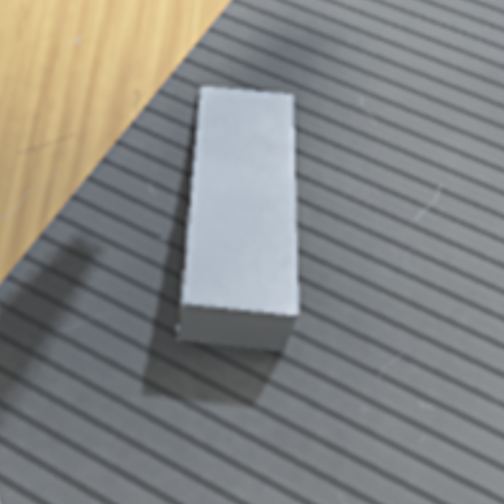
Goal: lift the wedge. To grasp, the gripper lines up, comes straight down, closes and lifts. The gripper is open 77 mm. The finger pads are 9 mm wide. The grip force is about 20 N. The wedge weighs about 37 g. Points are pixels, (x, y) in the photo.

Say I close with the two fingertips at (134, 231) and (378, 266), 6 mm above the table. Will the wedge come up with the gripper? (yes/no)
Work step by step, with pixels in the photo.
Way in: clear.
The fingers overlap it by 9 mm from their tips.
Width at the pads: 33 mm
Once gripped, the pads press on it head-on.
Weight: about 37 g
Center of mass: (239, 228), 7 mm horizontally from the middle of where it's gripped
The pads can hold that.
Answer: yes
